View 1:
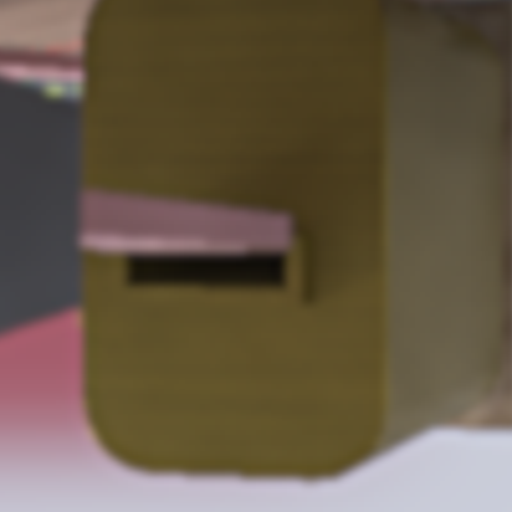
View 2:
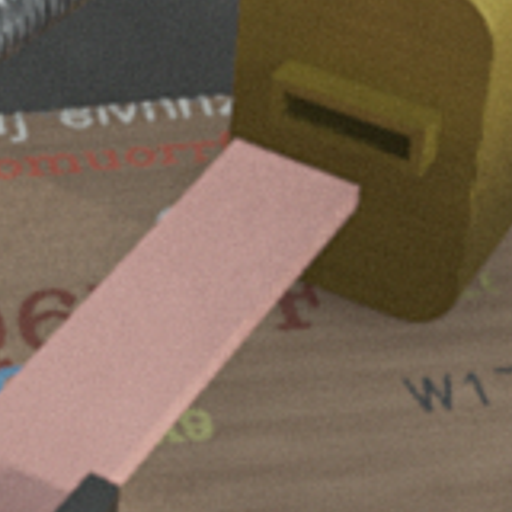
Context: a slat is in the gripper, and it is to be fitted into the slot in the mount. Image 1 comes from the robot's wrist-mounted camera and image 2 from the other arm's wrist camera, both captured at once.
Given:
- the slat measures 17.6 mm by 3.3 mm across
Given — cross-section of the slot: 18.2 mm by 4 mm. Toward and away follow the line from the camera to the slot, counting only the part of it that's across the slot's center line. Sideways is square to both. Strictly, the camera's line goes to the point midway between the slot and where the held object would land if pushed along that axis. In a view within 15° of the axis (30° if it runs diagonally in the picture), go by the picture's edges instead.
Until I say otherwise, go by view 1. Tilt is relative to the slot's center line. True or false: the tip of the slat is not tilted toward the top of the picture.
True
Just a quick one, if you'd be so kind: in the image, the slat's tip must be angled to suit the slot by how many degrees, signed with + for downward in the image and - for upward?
-2°
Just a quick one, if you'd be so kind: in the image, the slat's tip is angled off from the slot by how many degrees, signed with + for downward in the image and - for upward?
+2°
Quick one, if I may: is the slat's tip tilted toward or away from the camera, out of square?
Away
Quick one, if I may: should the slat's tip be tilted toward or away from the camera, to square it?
Toward
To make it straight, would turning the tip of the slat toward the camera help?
Yes
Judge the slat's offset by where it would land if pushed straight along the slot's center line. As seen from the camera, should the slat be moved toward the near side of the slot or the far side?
far
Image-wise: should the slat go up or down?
Down
